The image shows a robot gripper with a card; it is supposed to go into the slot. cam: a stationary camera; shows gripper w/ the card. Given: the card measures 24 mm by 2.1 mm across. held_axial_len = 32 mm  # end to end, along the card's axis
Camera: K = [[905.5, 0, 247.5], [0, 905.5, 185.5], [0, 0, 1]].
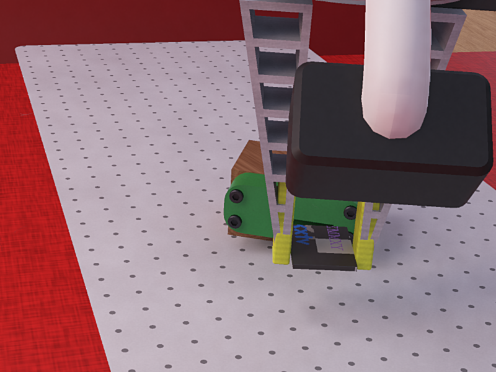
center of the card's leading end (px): (317, 227)

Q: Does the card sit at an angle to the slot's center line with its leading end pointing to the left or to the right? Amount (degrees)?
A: left, 13.2°
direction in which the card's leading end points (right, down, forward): [-0.02, -0.43, 0.90]

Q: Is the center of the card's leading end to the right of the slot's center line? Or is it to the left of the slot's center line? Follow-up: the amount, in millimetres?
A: right, 5 mm

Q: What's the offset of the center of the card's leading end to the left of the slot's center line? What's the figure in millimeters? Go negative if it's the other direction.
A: -5
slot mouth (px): (304, 224)

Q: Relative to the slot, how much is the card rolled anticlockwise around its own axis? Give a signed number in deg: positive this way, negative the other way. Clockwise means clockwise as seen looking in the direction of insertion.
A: 0.0

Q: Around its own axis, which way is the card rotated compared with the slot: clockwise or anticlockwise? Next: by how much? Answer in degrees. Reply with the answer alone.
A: 0.0°
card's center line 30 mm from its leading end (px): (324, 265)

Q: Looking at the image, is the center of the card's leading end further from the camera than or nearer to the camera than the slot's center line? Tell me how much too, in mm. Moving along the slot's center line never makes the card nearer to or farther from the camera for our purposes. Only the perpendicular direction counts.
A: nearer, 13 mm

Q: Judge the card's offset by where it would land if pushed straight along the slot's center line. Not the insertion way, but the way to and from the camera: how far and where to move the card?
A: 13 mm farther from the camera

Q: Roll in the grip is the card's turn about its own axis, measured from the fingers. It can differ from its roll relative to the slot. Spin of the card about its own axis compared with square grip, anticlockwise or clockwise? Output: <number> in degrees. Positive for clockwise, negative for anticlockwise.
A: -0.1
